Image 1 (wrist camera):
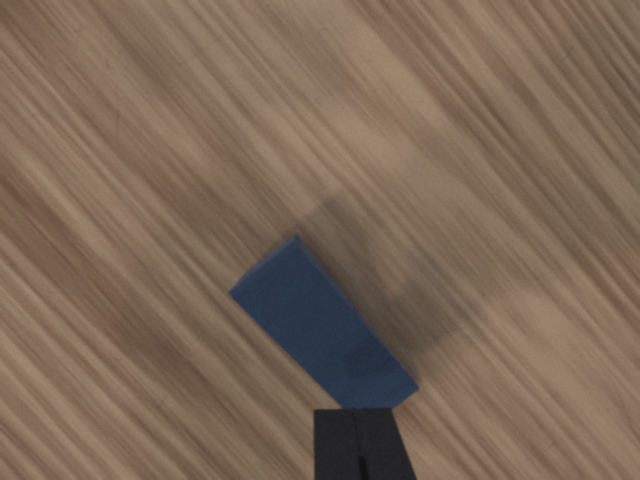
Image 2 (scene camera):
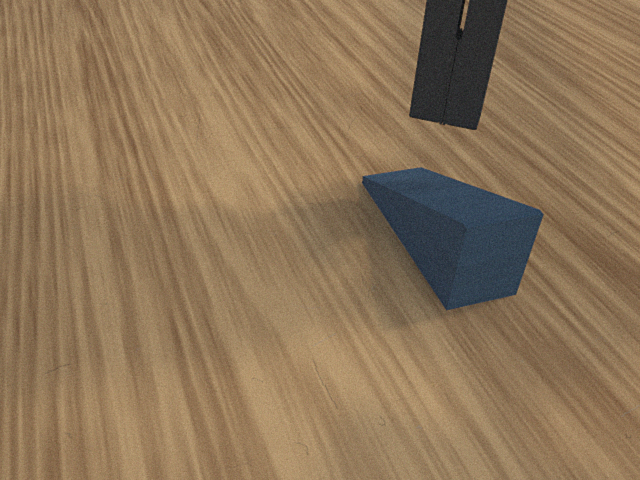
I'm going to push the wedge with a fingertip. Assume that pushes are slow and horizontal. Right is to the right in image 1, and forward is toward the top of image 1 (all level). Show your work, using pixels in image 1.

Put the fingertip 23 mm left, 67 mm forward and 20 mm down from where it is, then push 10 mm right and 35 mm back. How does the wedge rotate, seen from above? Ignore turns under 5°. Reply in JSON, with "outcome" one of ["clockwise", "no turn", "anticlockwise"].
Center of mass: [314, 317]
Path: [272, 177] to [304, 293]
Looking along the push, its line passes 1 mm right of the center of mass.
That leaves almost no lever to turn it.
Answer: {"outcome": "no turn"}
